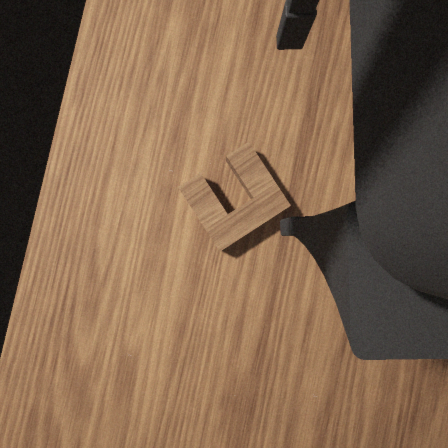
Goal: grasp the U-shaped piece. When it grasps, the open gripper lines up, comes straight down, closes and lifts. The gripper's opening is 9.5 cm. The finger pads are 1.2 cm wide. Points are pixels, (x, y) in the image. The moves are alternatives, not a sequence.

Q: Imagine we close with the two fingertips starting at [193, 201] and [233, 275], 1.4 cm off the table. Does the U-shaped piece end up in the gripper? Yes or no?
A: No

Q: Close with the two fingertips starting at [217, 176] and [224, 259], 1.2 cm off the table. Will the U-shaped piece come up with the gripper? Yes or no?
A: Yes

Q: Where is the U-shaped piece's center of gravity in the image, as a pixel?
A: [236, 201]
